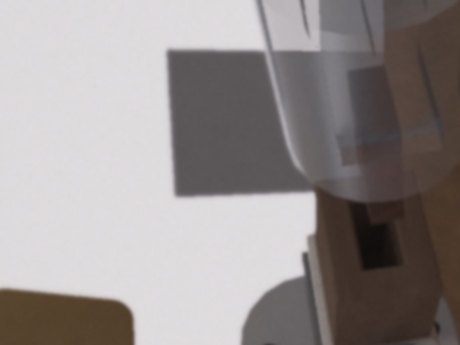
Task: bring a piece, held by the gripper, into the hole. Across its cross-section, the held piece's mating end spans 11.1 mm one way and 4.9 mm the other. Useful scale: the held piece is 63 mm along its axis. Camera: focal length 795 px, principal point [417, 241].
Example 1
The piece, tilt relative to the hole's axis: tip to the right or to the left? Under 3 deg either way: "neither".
Right
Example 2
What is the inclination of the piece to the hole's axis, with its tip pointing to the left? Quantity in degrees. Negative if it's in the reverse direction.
-6
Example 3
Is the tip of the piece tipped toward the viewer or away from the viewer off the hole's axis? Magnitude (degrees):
Away, 1 deg
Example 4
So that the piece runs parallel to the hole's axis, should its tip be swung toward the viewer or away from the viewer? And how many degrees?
Toward, 1 deg
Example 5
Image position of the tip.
[380, 192]
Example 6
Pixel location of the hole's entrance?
[377, 231]
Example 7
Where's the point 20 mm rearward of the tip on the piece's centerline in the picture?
[373, 103]
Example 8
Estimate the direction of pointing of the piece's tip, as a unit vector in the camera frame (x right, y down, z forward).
[0.01, 0.51, 0.86]
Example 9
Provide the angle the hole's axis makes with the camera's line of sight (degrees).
32 deg
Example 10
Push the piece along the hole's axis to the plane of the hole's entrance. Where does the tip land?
[376, 232]
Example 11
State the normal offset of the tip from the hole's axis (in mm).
0 mm
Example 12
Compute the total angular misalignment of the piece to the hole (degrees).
6 deg
